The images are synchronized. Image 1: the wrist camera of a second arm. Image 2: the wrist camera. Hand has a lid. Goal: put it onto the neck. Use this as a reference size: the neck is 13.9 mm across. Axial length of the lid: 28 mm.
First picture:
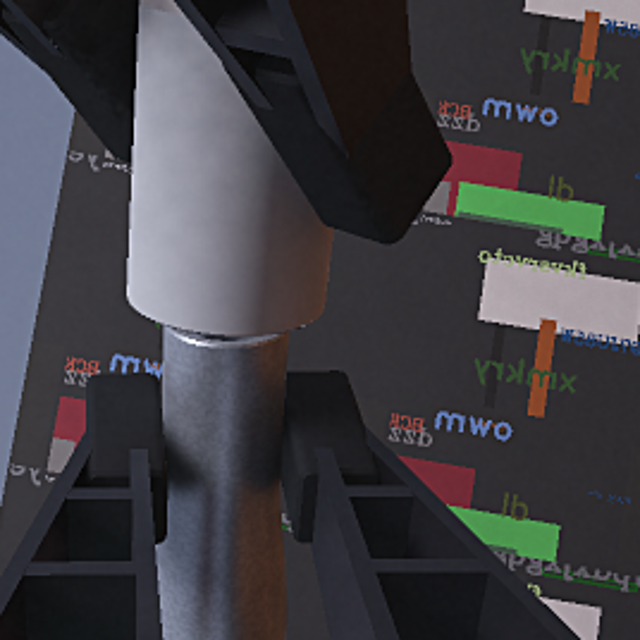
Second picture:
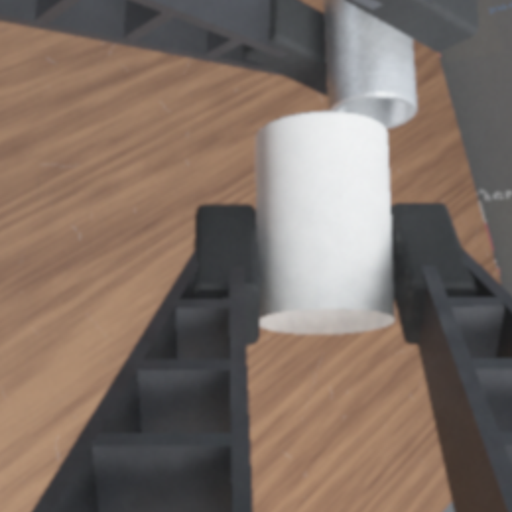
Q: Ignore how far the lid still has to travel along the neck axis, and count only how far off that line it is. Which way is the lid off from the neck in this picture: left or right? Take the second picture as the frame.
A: left

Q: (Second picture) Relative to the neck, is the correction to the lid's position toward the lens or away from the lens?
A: Away from the lens

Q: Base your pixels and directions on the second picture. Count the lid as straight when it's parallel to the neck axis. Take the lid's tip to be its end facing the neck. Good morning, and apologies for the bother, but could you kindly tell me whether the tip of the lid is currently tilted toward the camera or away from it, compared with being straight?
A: Toward

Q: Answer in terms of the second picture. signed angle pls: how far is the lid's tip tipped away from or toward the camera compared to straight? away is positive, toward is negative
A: -3°

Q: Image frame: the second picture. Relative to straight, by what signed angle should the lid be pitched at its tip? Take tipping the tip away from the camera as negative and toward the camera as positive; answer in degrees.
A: -3°
